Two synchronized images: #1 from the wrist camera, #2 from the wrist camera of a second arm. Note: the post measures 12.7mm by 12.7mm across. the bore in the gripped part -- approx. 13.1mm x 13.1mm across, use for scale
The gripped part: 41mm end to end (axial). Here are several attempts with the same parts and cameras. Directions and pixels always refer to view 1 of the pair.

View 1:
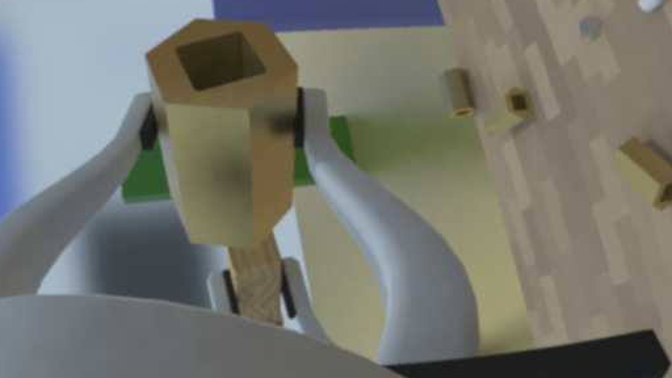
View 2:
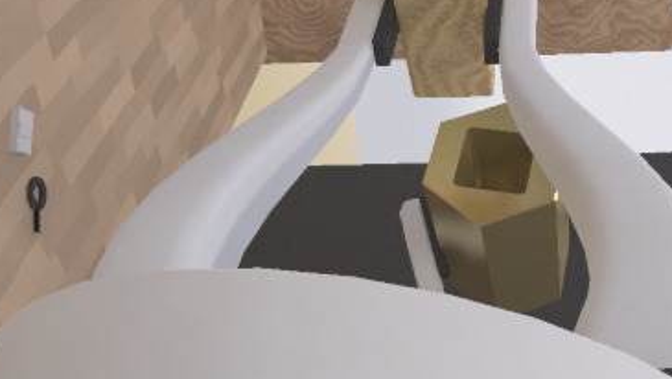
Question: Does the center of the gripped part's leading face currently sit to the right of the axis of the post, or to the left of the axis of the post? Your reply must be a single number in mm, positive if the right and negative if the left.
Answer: -4.5

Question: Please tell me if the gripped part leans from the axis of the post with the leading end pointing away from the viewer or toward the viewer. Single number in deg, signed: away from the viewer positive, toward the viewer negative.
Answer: 0

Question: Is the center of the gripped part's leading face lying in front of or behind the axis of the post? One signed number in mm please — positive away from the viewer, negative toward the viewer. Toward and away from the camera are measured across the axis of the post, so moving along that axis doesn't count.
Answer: -3.0

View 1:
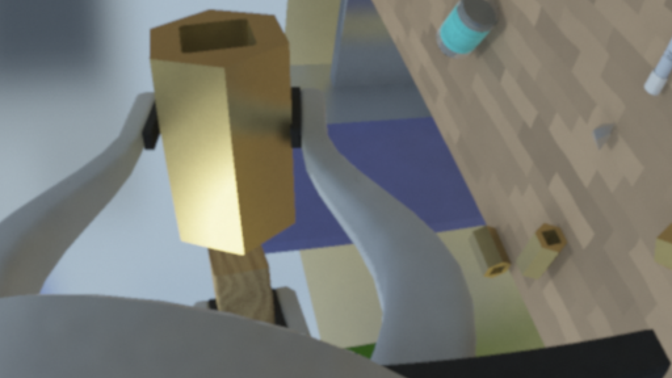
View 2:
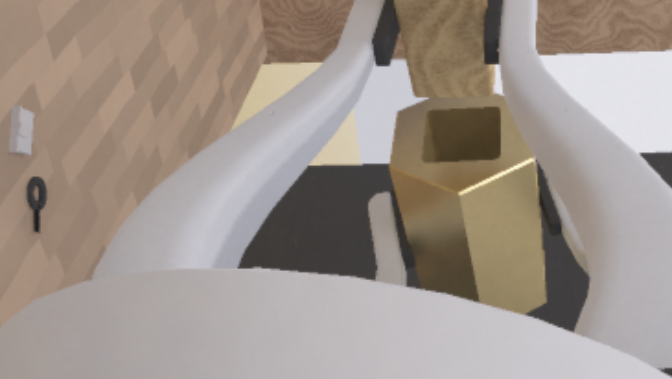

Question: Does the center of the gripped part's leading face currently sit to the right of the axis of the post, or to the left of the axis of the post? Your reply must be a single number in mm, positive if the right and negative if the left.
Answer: 0.4

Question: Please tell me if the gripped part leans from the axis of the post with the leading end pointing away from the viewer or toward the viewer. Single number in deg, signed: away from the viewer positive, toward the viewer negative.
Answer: 10

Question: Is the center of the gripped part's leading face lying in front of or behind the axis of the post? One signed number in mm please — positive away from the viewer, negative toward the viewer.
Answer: -3.2
